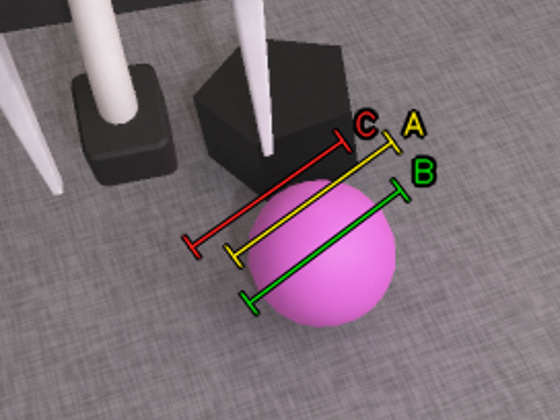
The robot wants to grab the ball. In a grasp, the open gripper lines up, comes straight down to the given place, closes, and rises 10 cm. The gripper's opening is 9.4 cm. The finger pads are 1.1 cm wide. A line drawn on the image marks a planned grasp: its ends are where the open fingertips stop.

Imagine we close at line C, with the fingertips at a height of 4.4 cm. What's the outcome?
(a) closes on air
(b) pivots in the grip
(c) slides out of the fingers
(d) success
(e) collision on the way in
a
